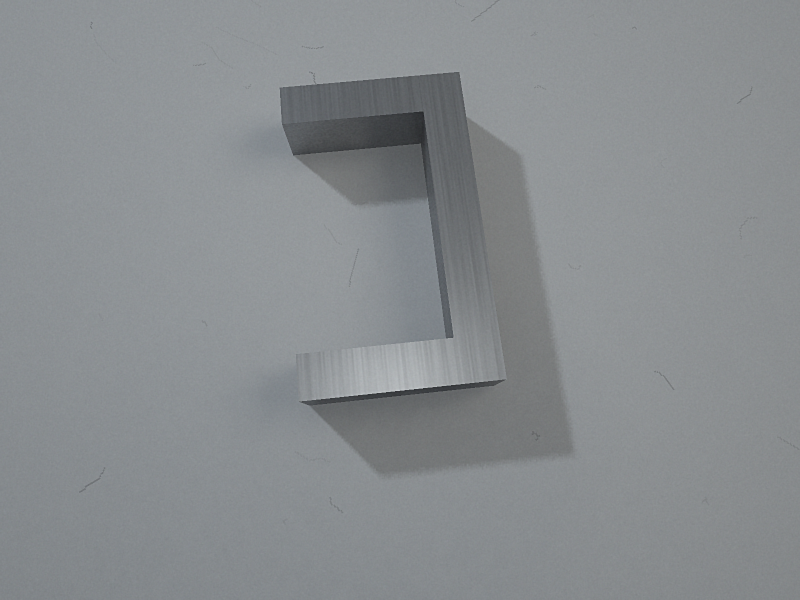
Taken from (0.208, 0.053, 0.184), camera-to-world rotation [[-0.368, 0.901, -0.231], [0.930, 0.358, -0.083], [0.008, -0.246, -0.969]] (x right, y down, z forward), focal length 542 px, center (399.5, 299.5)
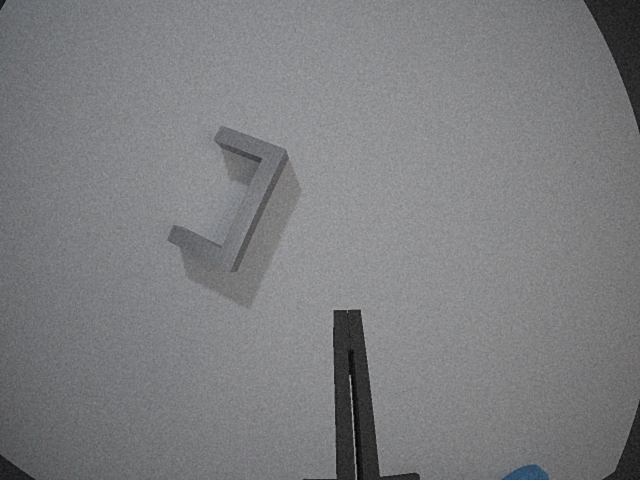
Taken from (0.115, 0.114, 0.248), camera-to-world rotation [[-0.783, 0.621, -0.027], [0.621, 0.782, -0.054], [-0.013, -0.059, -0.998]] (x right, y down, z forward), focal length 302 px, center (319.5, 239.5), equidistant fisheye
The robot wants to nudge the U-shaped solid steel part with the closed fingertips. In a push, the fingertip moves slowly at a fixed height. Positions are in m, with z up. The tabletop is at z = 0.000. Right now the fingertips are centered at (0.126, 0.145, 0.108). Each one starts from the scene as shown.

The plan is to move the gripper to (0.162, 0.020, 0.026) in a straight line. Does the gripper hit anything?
No.

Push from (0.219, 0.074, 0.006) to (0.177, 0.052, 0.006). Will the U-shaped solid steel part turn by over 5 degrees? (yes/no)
no

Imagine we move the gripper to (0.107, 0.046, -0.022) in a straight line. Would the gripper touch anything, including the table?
Yes

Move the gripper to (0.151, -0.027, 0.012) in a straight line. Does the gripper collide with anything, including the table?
No.

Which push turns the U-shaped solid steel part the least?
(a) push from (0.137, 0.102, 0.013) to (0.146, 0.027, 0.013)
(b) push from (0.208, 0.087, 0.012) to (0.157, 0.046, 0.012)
(b)

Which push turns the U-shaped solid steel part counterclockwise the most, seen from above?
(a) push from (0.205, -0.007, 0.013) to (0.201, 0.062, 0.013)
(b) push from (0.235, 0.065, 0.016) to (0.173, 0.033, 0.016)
(a)

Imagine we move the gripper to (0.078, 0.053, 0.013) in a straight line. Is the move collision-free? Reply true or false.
true
